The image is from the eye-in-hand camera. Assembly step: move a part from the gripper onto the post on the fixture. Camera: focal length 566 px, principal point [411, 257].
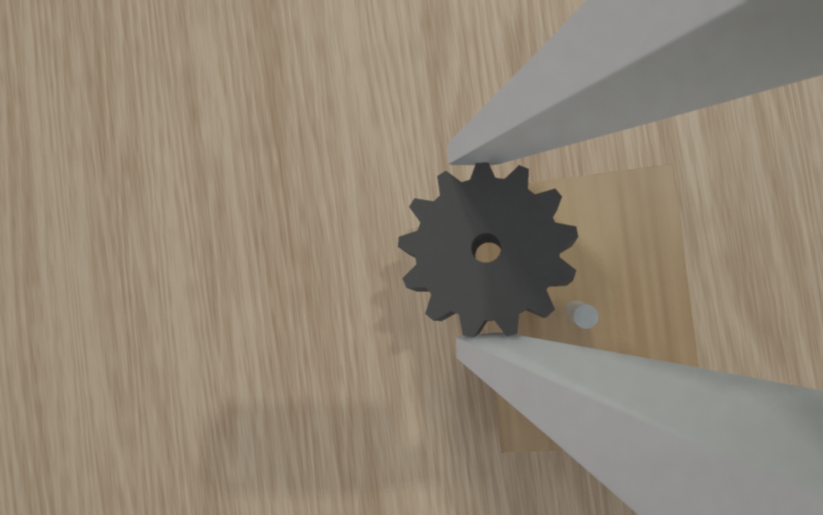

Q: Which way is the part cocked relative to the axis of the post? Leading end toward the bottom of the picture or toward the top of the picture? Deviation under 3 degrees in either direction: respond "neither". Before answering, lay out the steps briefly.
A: Leading end at [488, 255]
10 mm back along its center line: [487, 251]
If it were straight, that would be at [487, 254]
The difference has a component of 3.1 px toward the top of the picture
At about 3.5 px/mm, that's 3.1 / 3.5 = 0.9 mm
Its tail end leans asin(0.9 / 10) = 5° that way, so its leading end points toward the bottom of the picture
Answer: Down
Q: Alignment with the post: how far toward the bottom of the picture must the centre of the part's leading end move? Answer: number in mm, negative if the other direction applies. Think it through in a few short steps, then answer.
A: Leading end at [488, 255], post at [586, 316]
Gap along the axis ≈ 8.5 mm
Pushed straight on, it lands at [490, 256]
Its miss has a component of 59.4 px toward the top of the picture
Scale that way ≈ 3.2 px/mm
Offset = 59.4 / 3.2 = 18.6 mm
Answer: 18.6
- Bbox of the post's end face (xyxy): [573, 304, 598, 328]
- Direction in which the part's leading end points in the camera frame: [0.18, 0.12, 0.98]
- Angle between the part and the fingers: 31 degrees
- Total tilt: 5 degrees
